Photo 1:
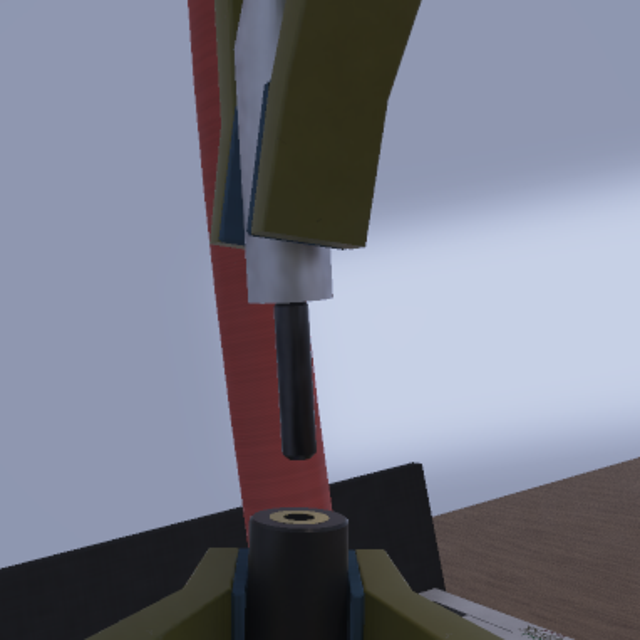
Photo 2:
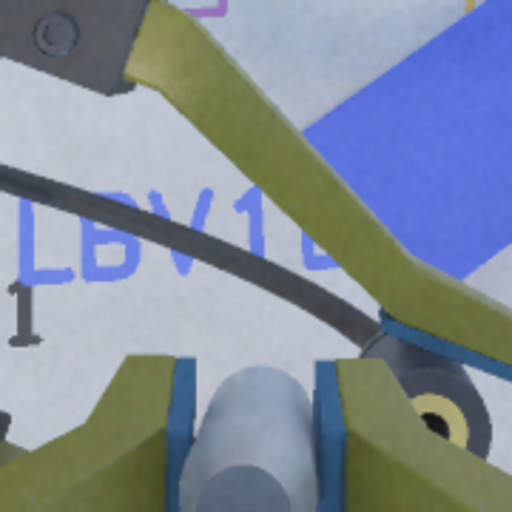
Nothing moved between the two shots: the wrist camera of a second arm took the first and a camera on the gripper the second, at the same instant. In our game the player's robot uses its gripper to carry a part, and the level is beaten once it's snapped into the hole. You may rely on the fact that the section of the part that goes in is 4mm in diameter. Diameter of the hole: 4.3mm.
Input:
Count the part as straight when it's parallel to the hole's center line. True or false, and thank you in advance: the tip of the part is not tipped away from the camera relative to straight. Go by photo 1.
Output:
False

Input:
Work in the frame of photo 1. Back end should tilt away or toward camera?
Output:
away

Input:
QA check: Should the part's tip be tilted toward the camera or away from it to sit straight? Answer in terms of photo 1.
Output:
The tip should be tilted 4° toward the camera.

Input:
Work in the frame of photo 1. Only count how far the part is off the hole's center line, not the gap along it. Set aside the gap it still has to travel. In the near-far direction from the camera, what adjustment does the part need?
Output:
Move it farther from the camera.

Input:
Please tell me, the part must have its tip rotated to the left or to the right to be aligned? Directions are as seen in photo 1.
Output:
To the left.
